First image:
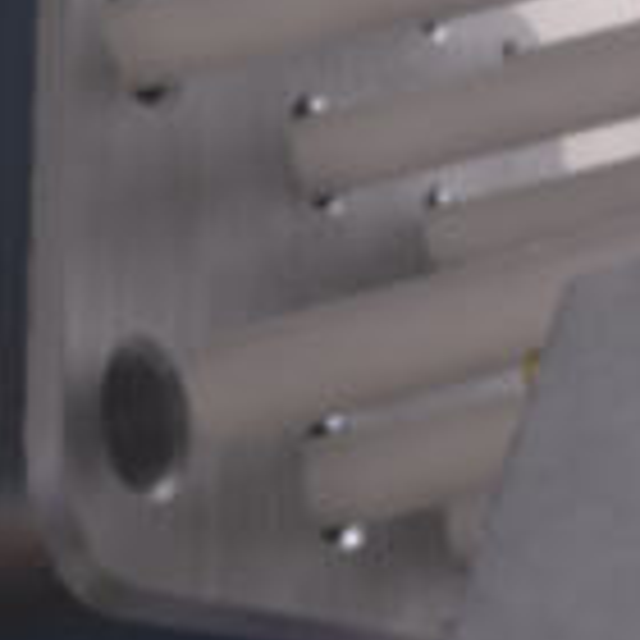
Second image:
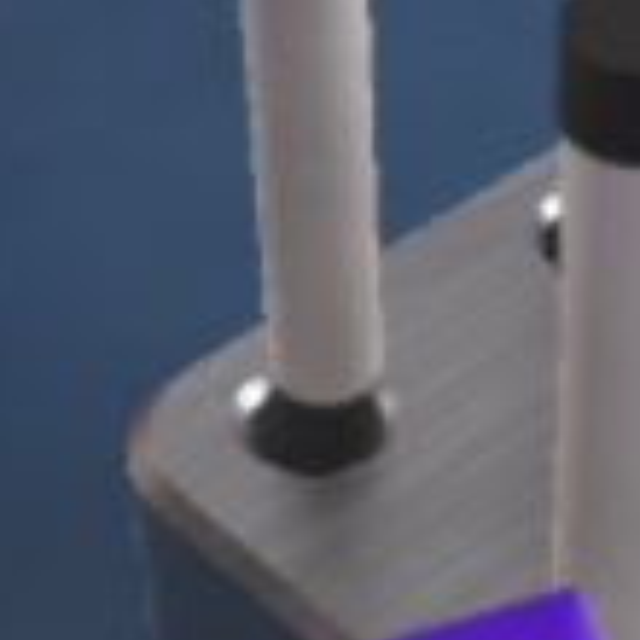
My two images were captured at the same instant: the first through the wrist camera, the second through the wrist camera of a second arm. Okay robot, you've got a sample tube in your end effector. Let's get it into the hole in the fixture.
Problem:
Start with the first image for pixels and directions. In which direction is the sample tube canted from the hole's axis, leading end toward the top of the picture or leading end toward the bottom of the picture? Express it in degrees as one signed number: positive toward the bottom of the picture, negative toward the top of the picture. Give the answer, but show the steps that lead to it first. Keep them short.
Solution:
Leading end at (212, 394)
20 mm back along its center line: (449, 328)
If it were straight, that would be at (454, 336)
The difference has a component of 8.9 px toward the top of the picture
At about 13.16 px/mm, that's 8.9 / 13.16 = 0.7 mm
Its rear end leans asin(0.7 / 20) = 2° that way, so its leading end points toward the bottom of the picture
So: 2

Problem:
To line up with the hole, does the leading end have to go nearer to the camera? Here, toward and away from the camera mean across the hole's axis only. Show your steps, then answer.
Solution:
The first image: leading end at (212, 394), hole at (147, 417)
The second image: leading end at (326, 370), hole at (314, 417)
Let g be the gap along the axis, d the offset away from the first image's camera, and s the offset downward in the first image
s ≈ -0.6 mm
In the first image it looks 4.9 mm out along the axis: 0.87 g + 0.48 d = 4.9
In the second image it looks 1.1 mm across the axis (right is positive): 0.82 d - 0.57 s = 1.1
Solving: g = 5.1 mm, d = 0.9 mm
So: Yes

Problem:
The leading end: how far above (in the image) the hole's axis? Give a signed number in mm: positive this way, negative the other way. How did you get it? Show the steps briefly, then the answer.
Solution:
Leading end at (212, 394), hole at (147, 417)
Gap along the axis ≈ 5.1 mm
Pushed straight in, it lands at (152, 409)
Its miss has a component of 7.4 px toward the top of the picture
Scale that way ≈ 13.02 px/mm
Offset = 7.4 / 13.02 = 0.6 mm
So: 0.6
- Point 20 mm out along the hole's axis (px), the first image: (389, 359)
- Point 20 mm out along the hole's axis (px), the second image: (302, 222)
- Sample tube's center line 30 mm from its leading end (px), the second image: (306, 41)
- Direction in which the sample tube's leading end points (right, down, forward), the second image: [-0.01, 0.68, 0.73]
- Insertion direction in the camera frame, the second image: [-0.02, 0.65, 0.76]
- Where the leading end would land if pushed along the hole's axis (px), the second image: (329, 417)
